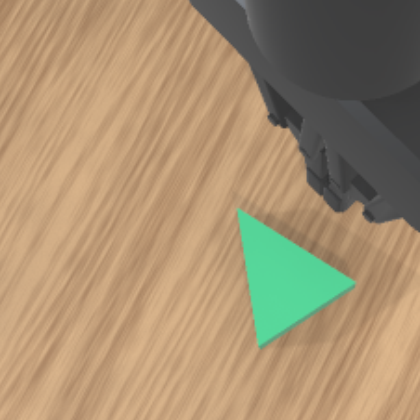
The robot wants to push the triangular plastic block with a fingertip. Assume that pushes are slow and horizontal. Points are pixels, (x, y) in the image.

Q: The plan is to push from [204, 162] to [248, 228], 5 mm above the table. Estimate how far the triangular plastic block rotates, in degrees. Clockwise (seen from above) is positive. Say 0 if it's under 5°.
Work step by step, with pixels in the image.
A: In the image, it goes mostly down.
The center of mass is at [284, 281].
The push's line passes through the center of mass.
Pushing down, through the center of mass, slides it with almost no turn.
Answer: 0
